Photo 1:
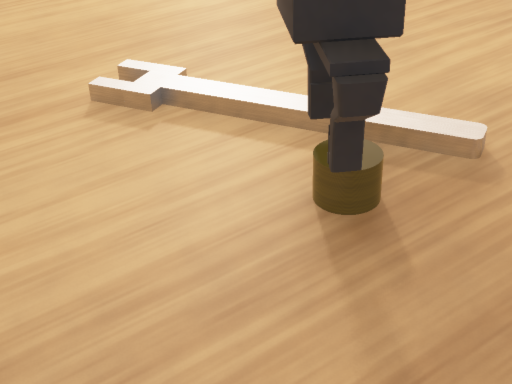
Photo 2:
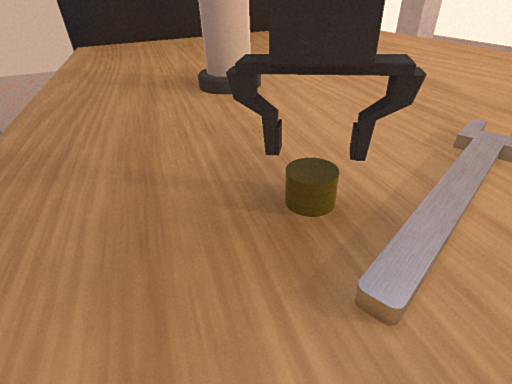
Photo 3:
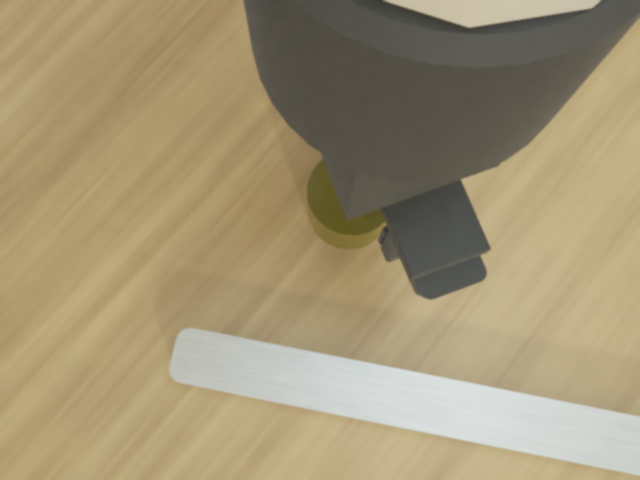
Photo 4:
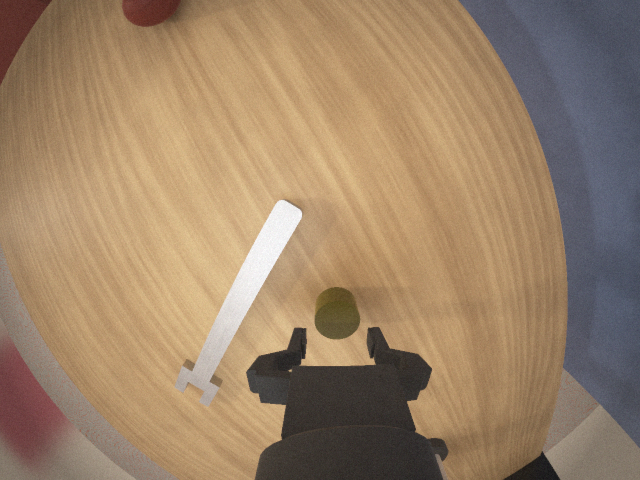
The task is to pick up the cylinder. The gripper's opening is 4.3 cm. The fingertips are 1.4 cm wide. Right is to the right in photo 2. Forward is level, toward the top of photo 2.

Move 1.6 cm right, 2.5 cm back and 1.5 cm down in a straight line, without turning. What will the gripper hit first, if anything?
The cylinder
